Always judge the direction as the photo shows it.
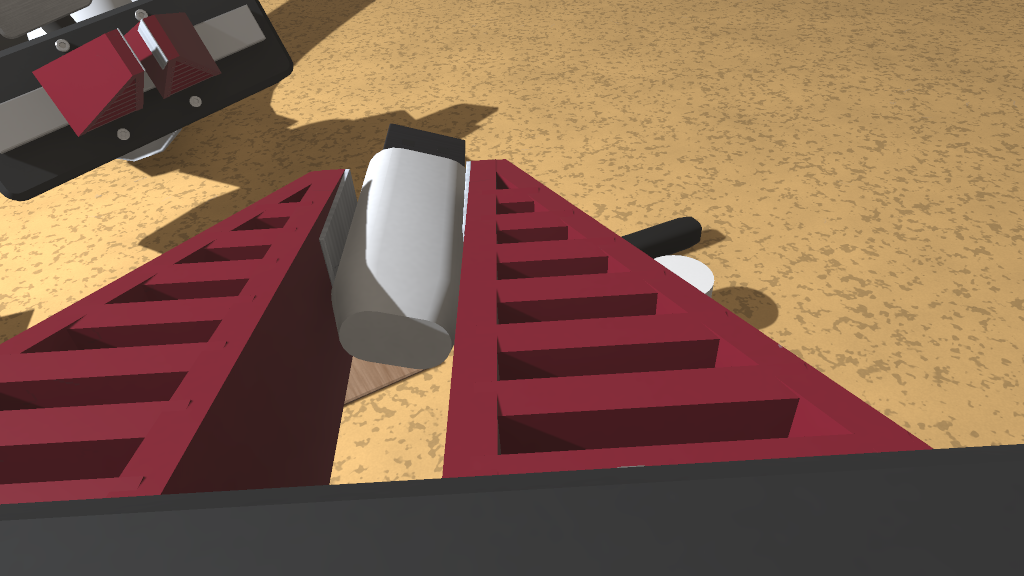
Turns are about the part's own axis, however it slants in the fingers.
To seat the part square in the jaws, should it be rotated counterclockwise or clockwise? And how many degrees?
18° counterclockwise
